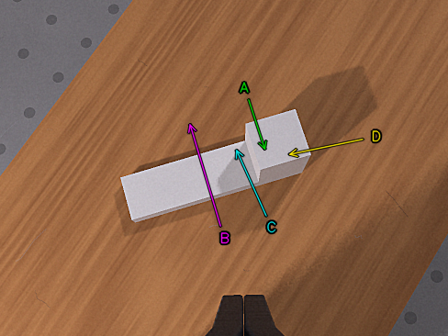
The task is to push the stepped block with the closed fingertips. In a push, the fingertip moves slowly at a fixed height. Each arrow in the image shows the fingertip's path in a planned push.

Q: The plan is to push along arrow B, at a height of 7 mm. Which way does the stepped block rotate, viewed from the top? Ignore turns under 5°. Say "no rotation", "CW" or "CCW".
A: CW
